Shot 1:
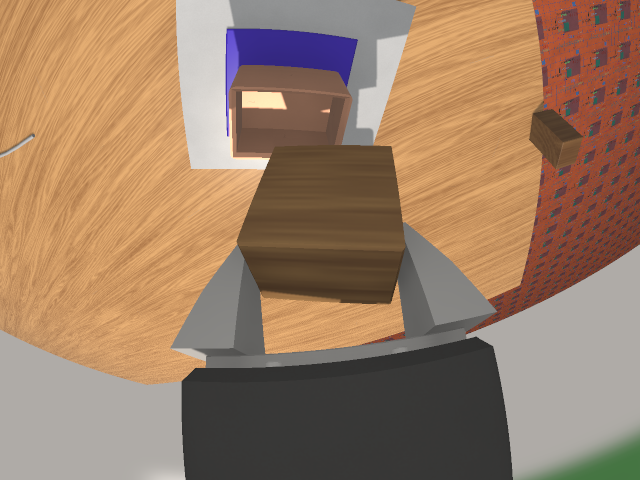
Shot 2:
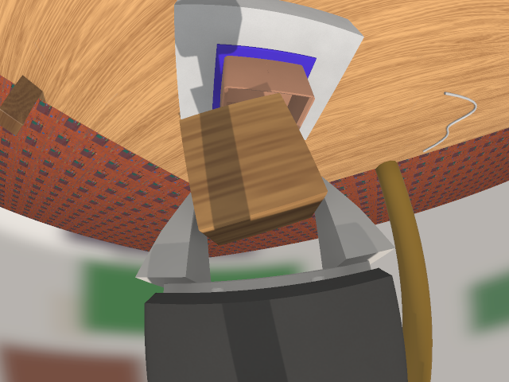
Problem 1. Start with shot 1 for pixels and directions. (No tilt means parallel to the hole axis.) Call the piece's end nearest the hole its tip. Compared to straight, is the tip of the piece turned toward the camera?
No
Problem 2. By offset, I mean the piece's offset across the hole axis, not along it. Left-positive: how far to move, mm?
19.7 mm
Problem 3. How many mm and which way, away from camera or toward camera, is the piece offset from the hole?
18.3 mm away from the camera.
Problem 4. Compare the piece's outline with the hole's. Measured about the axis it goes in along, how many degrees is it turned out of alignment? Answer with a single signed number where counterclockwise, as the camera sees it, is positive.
+14 degrees
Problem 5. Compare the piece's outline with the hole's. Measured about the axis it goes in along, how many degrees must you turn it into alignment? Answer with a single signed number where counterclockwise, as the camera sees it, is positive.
-14 degrees
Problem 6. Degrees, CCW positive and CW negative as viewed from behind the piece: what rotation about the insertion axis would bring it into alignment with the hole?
-14°
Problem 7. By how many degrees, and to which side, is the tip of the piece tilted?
12° to the right
